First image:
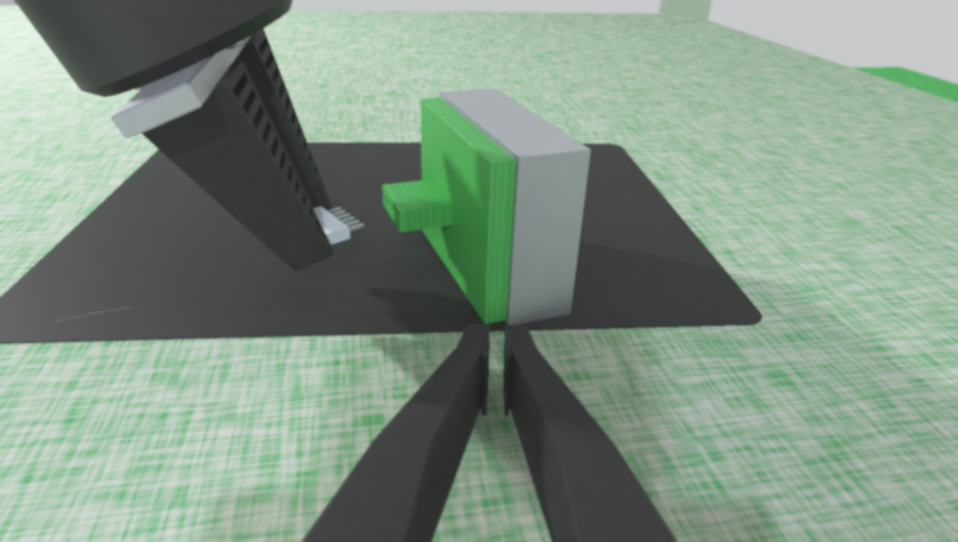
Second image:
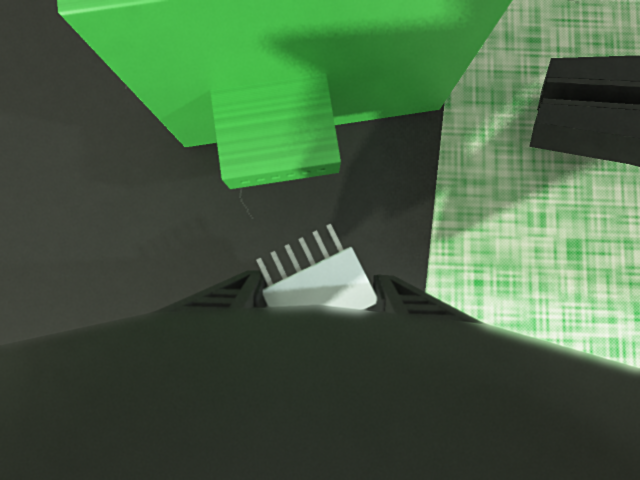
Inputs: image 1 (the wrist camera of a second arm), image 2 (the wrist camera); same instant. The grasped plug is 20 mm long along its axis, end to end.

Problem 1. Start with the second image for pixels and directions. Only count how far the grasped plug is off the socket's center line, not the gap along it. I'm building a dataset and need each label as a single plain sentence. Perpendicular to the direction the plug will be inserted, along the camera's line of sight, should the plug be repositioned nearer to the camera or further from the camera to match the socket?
It should be repositioned nearer to the camera.
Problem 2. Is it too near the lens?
No
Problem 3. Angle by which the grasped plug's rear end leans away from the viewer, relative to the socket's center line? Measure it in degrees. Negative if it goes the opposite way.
1
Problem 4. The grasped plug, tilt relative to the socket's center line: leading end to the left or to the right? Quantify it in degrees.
17° left
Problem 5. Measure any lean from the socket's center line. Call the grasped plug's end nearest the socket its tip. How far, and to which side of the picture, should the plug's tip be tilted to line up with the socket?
17° to the right
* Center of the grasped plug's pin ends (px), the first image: (351, 216)
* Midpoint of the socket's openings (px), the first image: (390, 207)
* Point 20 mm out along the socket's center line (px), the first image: (338, 214)
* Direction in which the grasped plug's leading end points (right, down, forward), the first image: [0.78, -0.31, 0.54]
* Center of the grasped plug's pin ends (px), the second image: (293, 241)
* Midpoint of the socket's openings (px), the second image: (283, 176)
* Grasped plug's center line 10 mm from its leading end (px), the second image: (313, 281)
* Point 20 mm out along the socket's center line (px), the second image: (296, 263)
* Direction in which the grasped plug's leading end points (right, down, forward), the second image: [-0.44, -0.90, 0.08]
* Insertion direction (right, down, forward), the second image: [-0.15, -0.98, 0.12]
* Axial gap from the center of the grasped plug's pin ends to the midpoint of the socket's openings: 15.0 mm
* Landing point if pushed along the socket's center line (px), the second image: (284, 177)
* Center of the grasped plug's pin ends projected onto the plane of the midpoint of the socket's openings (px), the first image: (391, 211)
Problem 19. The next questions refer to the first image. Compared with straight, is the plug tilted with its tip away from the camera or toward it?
It's tilted with its tip away from the camera.
